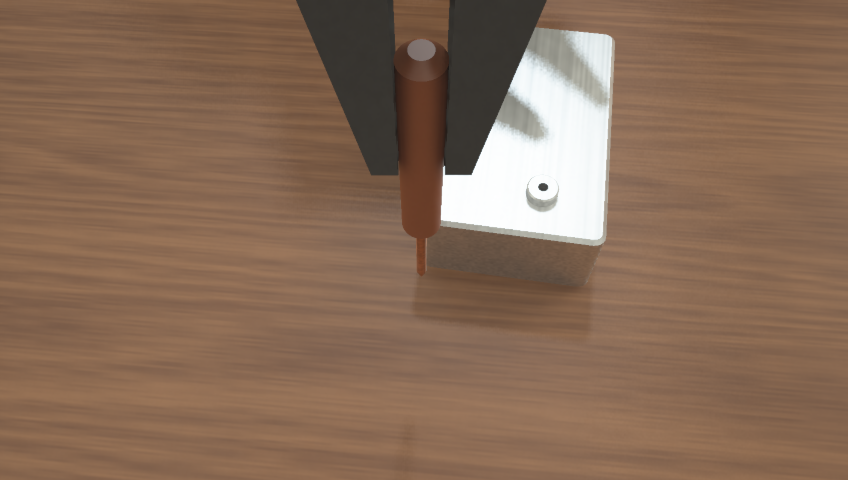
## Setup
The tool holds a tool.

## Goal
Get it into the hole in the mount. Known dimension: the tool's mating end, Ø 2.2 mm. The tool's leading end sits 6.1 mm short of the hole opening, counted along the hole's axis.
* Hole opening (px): x=543, y=187
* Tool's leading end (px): x=421, y=275
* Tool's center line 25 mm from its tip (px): x=421, y=221
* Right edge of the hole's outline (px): x=548, y=187
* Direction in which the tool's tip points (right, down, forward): [0.00, 0.45, 0.89]
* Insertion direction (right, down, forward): [0.02, 0.47, 0.88]
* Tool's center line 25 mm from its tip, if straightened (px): x=418, y=218
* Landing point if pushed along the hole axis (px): x=422, y=287

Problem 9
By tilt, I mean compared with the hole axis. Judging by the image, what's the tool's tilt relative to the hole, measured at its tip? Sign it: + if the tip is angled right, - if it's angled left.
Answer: -2°

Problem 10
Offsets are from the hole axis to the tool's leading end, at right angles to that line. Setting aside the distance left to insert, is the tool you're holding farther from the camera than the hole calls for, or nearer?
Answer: Nearer

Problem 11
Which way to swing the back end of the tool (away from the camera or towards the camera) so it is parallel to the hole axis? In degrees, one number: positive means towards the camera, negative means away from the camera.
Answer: -1

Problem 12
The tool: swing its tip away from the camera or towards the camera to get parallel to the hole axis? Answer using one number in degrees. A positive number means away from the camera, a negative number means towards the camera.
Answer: -1
